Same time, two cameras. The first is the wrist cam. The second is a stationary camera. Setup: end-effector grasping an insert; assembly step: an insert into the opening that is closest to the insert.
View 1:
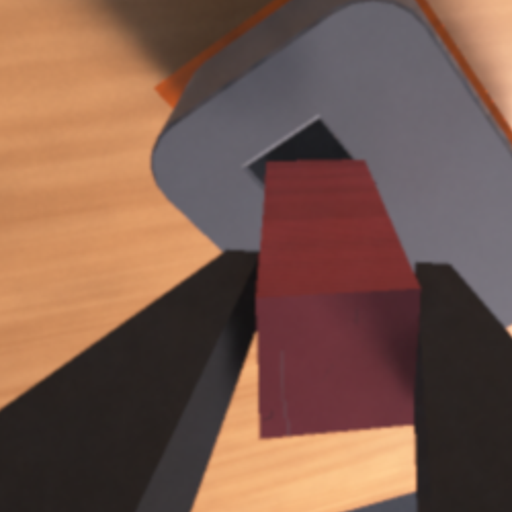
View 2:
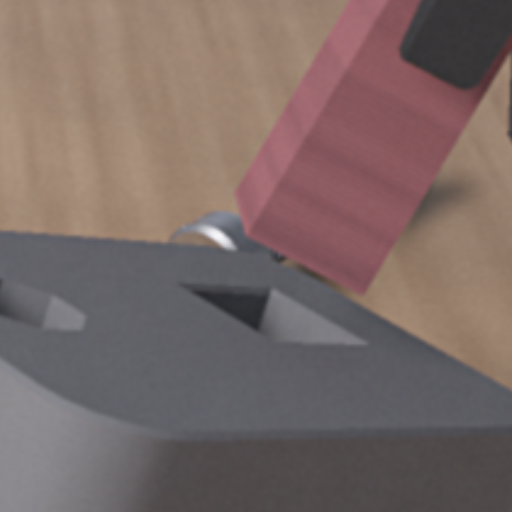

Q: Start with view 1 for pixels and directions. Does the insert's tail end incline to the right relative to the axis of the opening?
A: yes

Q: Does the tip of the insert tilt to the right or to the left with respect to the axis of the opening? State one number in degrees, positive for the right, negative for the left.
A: -4

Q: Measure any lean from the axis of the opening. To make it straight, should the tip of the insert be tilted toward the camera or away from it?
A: The tip should be tilted 11° toward the camera.

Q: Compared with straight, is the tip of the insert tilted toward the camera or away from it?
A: The tip is tilted 11° away from the camera.

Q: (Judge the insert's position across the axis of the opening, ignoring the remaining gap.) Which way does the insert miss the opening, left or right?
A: right

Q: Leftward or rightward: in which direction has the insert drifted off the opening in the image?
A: Rightward
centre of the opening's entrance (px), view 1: [309, 175]
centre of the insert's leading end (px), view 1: [316, 206]
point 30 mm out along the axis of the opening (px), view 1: [303, 305]
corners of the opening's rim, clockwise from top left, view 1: [245, 167], [319, 118], [371, 182], [301, 227]
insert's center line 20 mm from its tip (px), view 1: [325, 272]
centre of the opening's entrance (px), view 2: [273, 313]
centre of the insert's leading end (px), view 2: [297, 243]
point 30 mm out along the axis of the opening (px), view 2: [359, 63]
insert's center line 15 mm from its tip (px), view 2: [365, 129]
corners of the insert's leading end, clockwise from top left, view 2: [233, 192], [344, 250], [363, 296], [246, 235]
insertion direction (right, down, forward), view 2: [-0.32, 0.95, 0.03]
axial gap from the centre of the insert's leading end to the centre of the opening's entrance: 9 mm
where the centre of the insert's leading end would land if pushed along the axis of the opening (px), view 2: [272, 316]
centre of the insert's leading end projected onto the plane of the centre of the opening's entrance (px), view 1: [316, 176]
